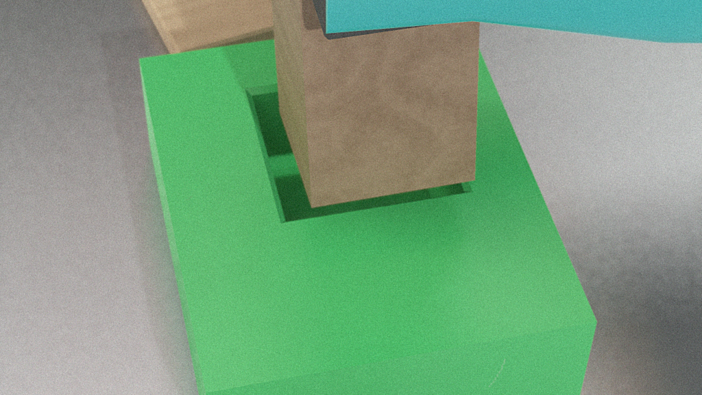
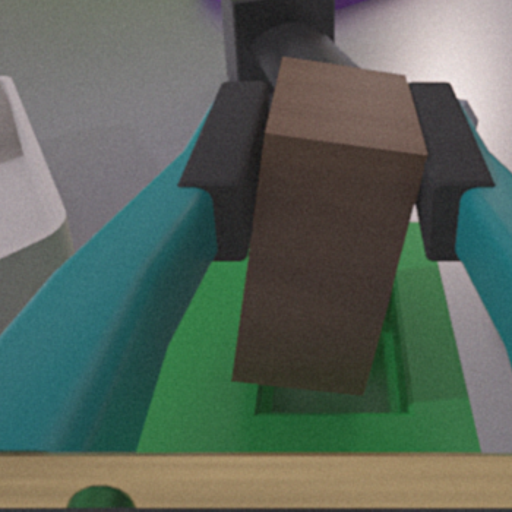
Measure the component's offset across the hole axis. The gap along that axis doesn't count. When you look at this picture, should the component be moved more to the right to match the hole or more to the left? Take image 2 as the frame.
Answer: right
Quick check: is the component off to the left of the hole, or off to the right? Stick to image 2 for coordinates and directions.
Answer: It's off to the left.
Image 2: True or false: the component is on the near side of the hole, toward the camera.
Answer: True
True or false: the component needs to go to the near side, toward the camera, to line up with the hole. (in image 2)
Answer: False
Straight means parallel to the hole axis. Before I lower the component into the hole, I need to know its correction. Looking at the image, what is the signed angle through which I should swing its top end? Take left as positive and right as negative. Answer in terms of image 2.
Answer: 9°
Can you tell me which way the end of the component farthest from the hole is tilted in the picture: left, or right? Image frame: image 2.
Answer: Right
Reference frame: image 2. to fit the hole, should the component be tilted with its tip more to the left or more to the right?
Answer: right
